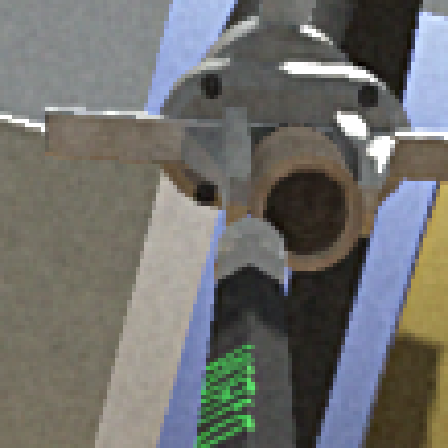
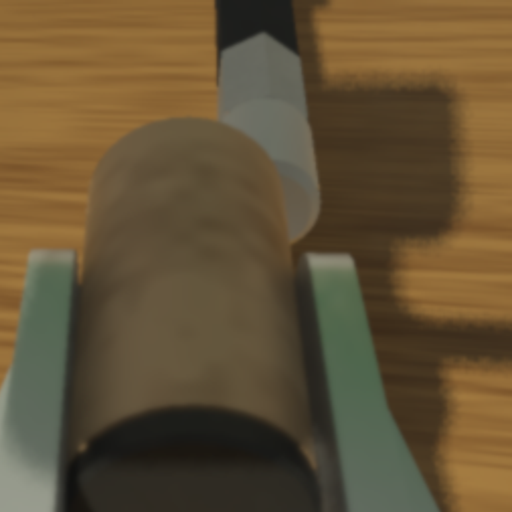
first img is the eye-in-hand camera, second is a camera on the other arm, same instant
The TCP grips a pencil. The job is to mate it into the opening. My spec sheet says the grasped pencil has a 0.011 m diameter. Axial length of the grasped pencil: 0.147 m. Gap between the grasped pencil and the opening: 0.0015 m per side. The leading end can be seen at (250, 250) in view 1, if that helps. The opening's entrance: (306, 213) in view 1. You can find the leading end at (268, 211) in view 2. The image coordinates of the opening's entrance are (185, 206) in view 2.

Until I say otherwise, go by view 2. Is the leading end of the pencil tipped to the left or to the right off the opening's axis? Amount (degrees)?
0.9° left
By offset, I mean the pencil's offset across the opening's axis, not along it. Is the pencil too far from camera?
Yes
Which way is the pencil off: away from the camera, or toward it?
away
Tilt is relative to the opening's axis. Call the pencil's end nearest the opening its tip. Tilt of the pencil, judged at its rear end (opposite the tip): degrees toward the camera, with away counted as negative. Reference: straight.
-1.7°
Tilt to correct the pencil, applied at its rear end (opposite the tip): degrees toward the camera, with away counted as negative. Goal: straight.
1.7°
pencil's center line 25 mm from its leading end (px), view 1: (249, 292)
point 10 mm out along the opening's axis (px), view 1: (309, 225)
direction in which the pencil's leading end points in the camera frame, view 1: [0.01, -0.42, 0.91]
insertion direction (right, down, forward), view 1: [-0.01, -0.39, 0.92]
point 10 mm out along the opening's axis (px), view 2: (184, 149)
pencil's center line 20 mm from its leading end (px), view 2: (261, 115)
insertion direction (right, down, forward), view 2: [0.01, 0.75, -0.66]
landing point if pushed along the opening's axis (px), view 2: (272, 251)
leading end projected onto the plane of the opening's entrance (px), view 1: (249, 241)
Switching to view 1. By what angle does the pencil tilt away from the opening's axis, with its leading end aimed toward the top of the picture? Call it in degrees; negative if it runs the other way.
+1.5
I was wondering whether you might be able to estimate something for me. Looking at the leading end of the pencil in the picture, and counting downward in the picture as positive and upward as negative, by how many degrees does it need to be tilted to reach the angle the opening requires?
+1.5°
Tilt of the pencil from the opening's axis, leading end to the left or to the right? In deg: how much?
1.2° right
